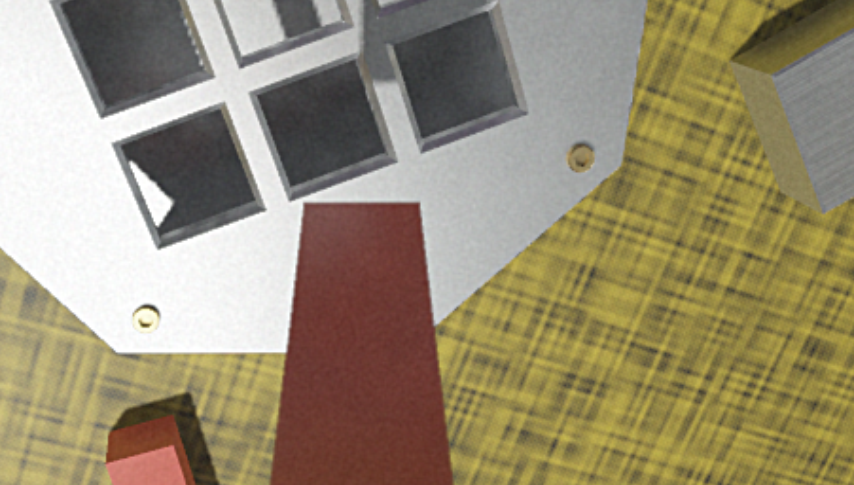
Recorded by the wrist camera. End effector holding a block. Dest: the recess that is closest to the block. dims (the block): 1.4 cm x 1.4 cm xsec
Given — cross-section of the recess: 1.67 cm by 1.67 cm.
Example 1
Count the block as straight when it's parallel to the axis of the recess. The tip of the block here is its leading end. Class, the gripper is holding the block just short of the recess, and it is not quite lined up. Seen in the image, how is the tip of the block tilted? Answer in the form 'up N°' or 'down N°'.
up 7°
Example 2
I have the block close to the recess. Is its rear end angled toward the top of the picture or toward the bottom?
Bottom
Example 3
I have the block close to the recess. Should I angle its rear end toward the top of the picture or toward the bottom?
Top
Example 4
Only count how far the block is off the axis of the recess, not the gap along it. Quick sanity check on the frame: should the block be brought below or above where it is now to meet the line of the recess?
Above
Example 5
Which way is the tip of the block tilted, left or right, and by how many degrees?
Right, 9 degrees
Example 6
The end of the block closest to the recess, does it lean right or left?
It leans right.
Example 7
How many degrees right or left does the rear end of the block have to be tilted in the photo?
9° right.
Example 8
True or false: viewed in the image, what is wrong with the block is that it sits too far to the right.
False
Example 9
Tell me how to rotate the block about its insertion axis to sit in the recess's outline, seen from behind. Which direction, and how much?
Counterclockwise, 18 degrees
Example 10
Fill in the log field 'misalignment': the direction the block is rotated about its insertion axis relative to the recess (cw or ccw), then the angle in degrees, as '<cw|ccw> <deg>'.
cw 18
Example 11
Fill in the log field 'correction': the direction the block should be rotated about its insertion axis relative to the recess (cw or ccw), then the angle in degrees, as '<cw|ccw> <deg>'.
ccw 18
